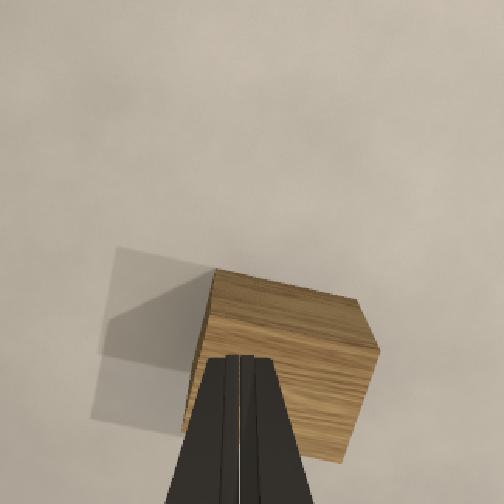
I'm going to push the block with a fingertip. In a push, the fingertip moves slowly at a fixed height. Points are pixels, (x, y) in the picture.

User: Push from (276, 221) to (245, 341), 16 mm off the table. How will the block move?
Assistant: It slides, and turns counterclockwise by about 30° (seen from above).
